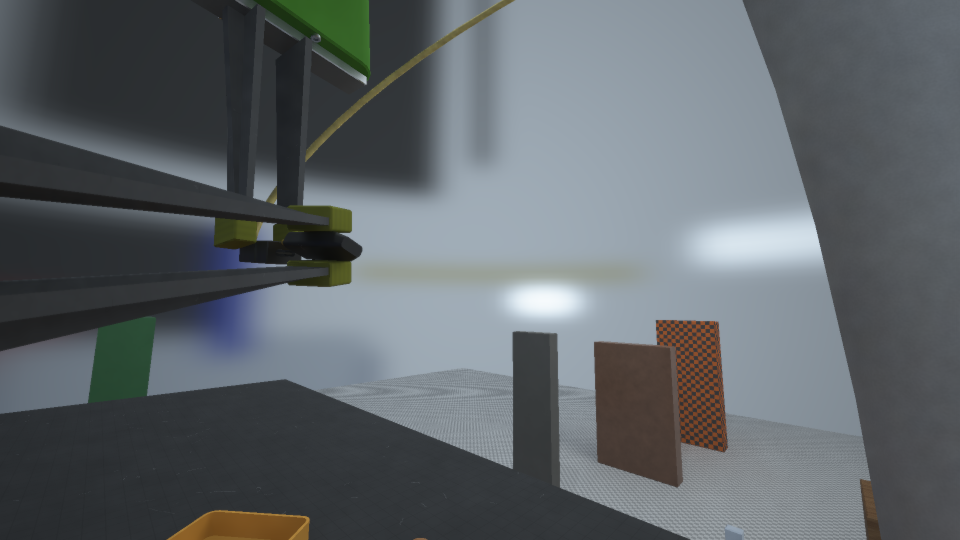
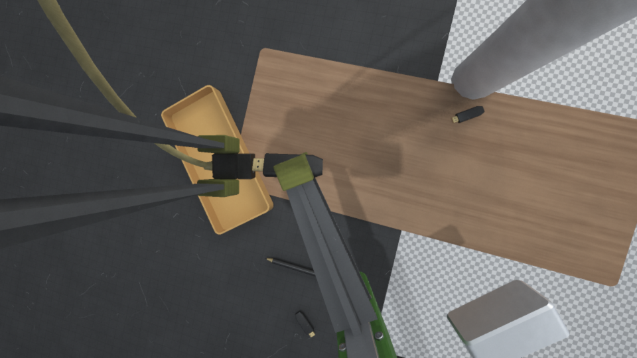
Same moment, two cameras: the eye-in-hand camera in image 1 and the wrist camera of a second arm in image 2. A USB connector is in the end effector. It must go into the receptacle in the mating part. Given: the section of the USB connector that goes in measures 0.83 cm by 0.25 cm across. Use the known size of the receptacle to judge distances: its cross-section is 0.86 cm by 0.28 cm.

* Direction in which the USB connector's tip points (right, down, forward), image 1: [-0.83, -0.04, 0.56]
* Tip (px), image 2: [253, 164]
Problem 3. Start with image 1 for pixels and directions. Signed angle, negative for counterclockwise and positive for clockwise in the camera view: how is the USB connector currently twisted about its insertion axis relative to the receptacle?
25°
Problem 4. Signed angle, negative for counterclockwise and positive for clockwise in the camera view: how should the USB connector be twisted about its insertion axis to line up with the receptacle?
-25°
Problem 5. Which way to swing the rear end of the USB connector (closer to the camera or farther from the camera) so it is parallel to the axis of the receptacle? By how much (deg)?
2° farther
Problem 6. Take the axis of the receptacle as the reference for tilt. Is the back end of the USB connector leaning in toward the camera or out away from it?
toward
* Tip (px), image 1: [289, 245]
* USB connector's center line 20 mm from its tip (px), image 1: [317, 246]
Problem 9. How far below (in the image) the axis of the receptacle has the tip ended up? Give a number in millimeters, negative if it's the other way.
-3
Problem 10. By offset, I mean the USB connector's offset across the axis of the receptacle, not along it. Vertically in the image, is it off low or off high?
High
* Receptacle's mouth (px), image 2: [253, 166]
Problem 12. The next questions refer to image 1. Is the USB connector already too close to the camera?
No
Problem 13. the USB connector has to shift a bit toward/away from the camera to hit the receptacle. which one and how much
toward, 1 mm
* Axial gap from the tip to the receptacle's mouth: 1 mm
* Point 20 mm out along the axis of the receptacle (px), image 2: [285, 166]
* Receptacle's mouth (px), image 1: [285, 253]
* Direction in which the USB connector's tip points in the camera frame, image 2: [-1.00, -0.04, 0.03]
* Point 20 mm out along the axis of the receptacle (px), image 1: [314, 254]
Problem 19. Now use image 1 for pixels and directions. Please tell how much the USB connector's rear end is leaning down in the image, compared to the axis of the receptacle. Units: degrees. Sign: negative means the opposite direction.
0
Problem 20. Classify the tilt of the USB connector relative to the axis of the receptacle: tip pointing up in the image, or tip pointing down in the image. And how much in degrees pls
0°
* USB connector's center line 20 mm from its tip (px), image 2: [286, 165]
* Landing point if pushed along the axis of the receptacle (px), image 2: [251, 164]
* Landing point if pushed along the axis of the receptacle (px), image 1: [288, 245]
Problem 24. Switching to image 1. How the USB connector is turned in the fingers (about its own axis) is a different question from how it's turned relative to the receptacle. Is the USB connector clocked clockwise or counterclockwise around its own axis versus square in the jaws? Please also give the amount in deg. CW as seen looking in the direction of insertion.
29° clockwise
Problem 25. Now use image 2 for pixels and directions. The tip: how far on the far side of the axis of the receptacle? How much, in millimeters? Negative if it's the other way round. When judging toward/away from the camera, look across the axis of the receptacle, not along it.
-3
